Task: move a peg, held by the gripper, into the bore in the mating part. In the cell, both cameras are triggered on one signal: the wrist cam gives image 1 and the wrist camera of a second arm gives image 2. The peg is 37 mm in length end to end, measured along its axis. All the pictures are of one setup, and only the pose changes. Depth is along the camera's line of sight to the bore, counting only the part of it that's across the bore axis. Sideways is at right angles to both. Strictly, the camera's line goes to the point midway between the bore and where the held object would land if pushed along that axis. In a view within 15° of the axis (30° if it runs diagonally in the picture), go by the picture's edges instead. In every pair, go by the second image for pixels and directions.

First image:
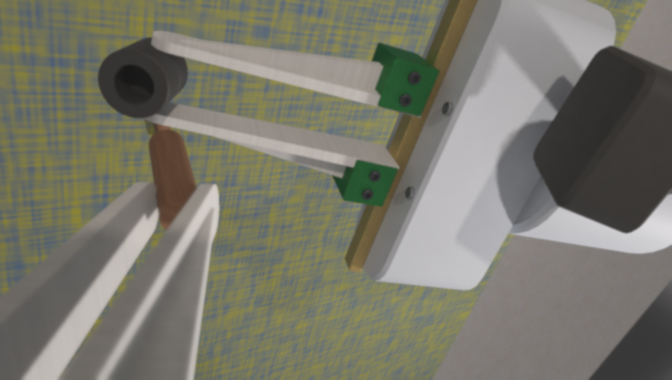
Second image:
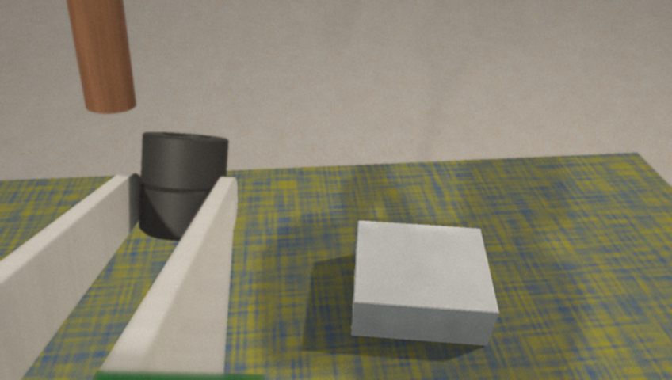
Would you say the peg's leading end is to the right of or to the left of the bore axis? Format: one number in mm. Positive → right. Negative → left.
-16.2
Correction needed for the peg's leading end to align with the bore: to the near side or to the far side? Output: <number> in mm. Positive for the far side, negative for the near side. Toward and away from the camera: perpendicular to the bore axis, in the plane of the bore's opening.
8.7
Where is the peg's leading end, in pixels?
[111, 105]
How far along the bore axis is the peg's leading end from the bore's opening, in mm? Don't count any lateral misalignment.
5.8 mm

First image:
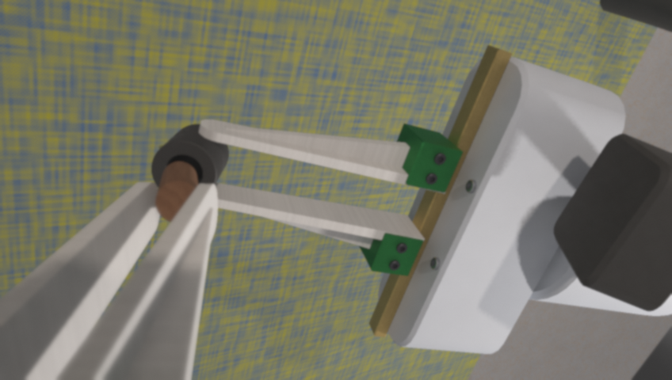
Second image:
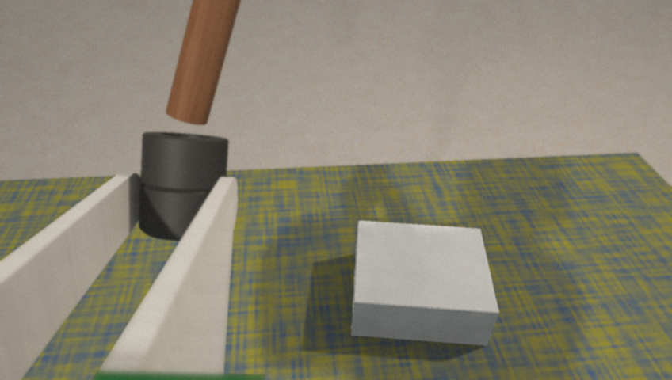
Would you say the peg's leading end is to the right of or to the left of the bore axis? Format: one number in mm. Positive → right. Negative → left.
-0.2
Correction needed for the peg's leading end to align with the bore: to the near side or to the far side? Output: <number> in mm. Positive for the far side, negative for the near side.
-0.2
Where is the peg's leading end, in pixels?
[186, 117]
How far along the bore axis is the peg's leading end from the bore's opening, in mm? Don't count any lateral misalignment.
4.4 mm

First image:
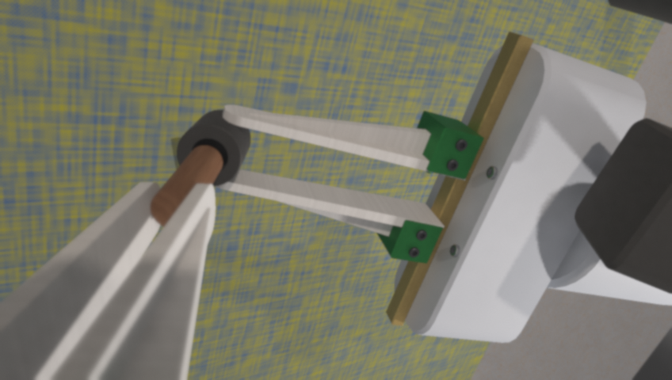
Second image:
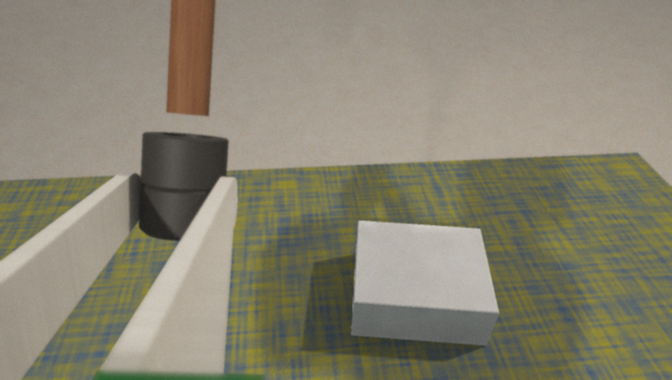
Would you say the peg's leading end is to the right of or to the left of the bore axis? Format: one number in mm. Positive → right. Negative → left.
0.0
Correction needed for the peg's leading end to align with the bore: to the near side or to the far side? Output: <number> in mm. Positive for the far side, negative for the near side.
0.0
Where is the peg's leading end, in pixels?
[187, 114]
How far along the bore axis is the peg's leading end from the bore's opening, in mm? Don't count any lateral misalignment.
5.1 mm

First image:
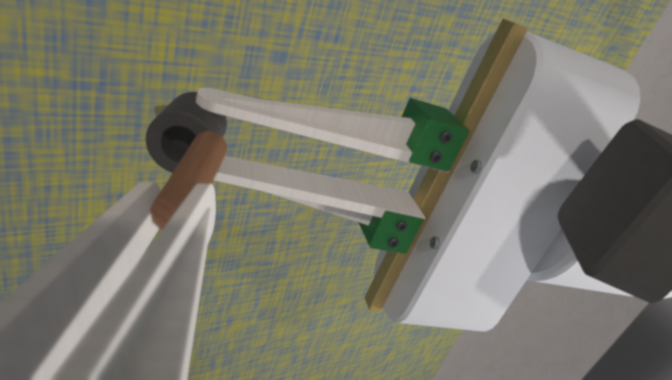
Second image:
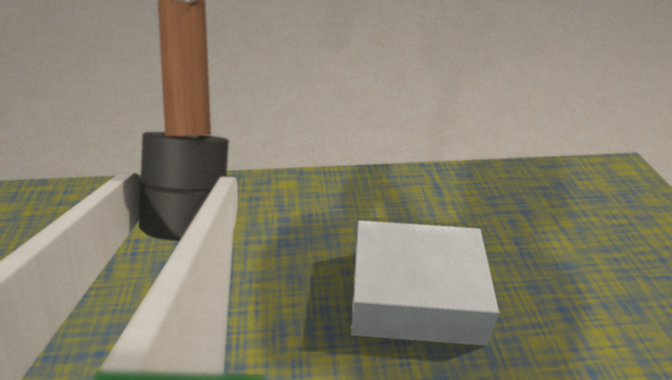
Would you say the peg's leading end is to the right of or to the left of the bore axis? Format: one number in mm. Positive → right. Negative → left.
0.3
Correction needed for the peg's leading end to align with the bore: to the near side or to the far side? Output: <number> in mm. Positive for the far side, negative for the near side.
9.1
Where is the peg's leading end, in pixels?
[188, 135]
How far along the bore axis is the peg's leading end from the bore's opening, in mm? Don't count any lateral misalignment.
0.7 mm

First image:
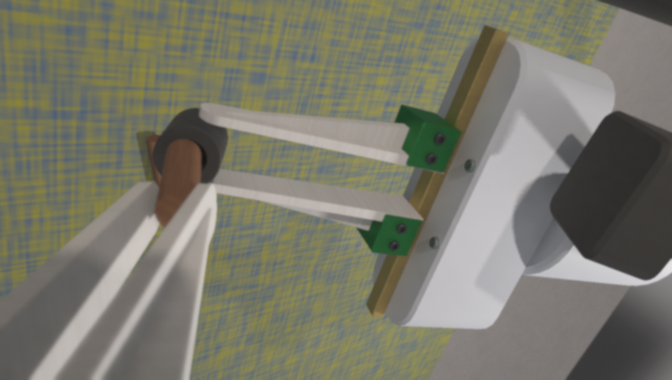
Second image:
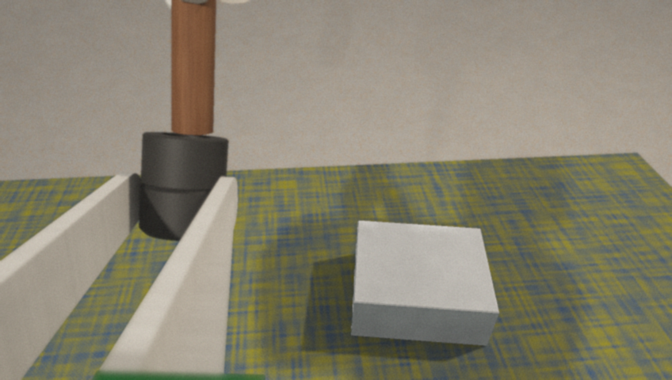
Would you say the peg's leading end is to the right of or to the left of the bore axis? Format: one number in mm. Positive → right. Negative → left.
1.3
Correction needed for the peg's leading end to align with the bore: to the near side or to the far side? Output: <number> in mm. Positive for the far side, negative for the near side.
-0.8
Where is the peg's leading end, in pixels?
[192, 131]
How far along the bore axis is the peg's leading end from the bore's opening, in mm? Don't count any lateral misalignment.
1.2 mm
